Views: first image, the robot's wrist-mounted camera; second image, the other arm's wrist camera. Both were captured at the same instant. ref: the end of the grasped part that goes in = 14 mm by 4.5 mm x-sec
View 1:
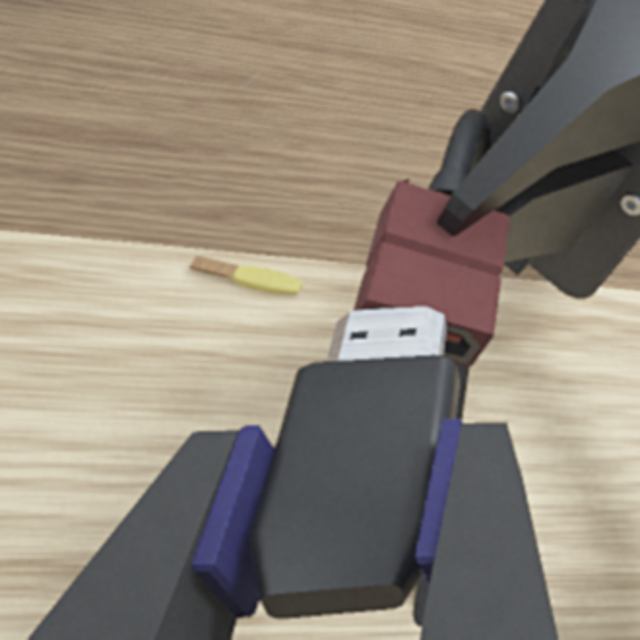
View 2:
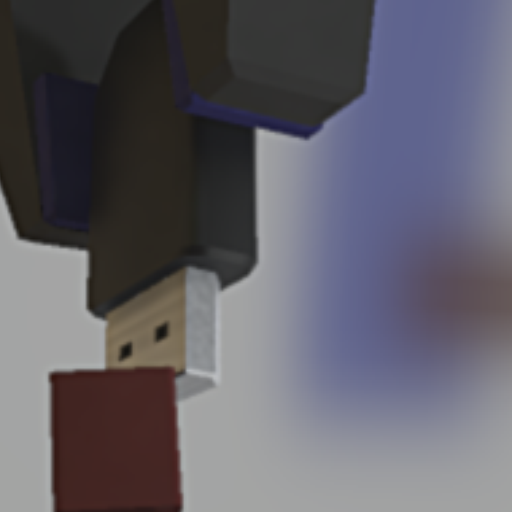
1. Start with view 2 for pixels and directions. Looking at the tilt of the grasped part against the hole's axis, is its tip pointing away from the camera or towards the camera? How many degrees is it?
1 deg away

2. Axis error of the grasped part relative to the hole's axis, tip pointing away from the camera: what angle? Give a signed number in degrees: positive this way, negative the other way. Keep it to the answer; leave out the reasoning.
1

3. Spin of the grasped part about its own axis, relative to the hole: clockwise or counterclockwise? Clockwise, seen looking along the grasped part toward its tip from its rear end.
counterclockwise

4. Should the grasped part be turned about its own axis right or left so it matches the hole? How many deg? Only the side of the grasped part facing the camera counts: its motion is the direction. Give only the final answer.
28 deg left

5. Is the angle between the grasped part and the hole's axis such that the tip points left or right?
left

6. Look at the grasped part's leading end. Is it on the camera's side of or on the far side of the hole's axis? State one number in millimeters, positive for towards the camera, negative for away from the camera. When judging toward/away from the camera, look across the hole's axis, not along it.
-5.5

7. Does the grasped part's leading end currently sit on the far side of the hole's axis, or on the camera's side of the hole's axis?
far side
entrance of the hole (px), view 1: (420, 334)
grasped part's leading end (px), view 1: (391, 318)
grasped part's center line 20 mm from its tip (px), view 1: (363, 454)
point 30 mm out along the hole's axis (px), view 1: (376, 554)
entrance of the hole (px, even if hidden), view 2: (113, 403)
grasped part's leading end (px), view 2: (165, 395)
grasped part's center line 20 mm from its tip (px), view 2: (168, 177)
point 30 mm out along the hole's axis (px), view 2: (99, 68)
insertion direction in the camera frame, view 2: [0.05, 0.94, -0.34]
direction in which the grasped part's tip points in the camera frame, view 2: [-0.02, 0.94, -0.33]
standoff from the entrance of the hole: 1.9 mm
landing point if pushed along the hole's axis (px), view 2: (166, 417)
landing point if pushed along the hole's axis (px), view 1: (394, 307)

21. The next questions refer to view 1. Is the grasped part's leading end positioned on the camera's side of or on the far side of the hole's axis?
camera's side
